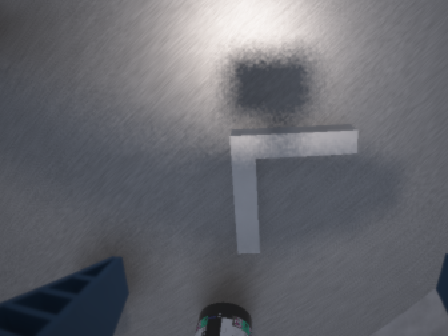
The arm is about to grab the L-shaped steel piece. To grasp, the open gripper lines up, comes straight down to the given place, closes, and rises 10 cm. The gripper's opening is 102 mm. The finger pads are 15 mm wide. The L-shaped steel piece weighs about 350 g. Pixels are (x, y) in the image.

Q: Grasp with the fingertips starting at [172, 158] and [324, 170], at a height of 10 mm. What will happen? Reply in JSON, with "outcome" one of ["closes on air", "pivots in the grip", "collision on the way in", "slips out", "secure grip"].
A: {"outcome": "secure grip"}
